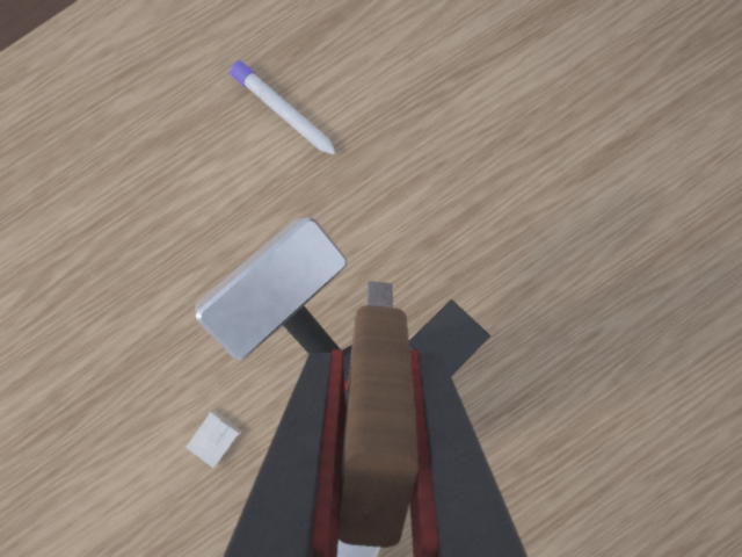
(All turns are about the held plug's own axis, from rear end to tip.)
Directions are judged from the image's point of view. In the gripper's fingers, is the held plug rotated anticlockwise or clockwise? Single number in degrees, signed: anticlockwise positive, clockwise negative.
-7

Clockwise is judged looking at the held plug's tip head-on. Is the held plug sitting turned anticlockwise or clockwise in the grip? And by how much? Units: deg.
Anticlockwise, 7°
